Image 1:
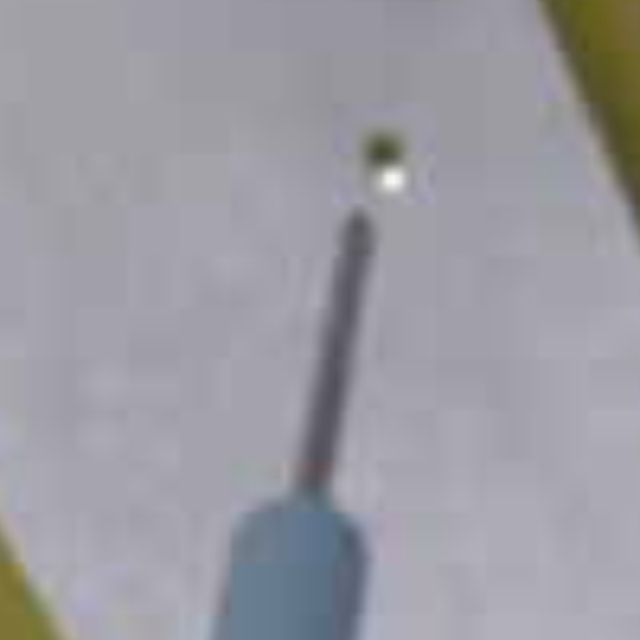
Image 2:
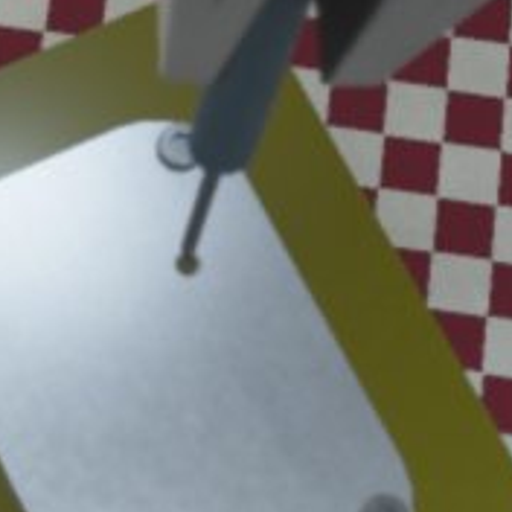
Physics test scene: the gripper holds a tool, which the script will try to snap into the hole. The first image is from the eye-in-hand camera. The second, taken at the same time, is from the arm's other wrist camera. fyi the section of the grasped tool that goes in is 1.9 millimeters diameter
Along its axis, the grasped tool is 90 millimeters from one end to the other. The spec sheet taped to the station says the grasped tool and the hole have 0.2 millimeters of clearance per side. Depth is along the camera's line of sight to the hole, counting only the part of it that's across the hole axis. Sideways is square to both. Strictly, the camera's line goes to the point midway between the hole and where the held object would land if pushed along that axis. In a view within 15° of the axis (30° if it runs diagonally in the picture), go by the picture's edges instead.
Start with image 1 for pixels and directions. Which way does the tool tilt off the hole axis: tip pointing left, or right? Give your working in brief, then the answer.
Tip at (362, 207)
30 mm back along its center line: (308, 504)
If it were straight, that would be at (364, 490)
The difference has a component of 55.7 px left
At about 20.91 px/mm, that's 55.7 / 20.91 = 2.7 mm
Its tail end leans asin(2.7 / 30) = 5° that way, so its tip points right
Final answer: right
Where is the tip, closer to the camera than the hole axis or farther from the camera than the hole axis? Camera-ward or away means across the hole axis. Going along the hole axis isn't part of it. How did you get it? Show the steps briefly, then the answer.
Image 1: tip at (362, 207), hole at (383, 159)
Image 2: tip at (185, 255), hole at (188, 264)
Let g be the gap along the axis, d the offset away from image 1's camera, and s the offset to the right in image 1
s ≈ -1.2 mm
In image 1 it looks 2.5 mm out along the axis: 0.43 g + 0.9 d + 0.01 s = 2.5
In image 2 it looks 0.7 mm out along the axis: 0.38 g - 0.78 d + 0.49 s = 0.7
Solving: g = 4.6 mm, d = 0.6 mm
Final answer: farther
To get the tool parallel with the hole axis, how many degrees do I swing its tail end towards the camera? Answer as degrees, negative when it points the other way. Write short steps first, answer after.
If it were straight, the tool would be seen about 26° from end-on
It's seen about 28° from end-on
Its tail end leans 28 - 26 = 2° farther from the camera, so its tip points closer to the camera
Final answer: 2
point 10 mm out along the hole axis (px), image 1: (385, 241)
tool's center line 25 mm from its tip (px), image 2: (210, 178)
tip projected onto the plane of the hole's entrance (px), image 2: (178, 269)
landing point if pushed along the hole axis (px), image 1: (362, 169)
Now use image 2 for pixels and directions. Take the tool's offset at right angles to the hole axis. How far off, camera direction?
1.1 mm too close to the camera.
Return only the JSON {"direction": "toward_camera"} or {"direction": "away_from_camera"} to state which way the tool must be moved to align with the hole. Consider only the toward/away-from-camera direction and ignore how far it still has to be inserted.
{"direction": "away_from_camera"}
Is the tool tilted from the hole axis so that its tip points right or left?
right
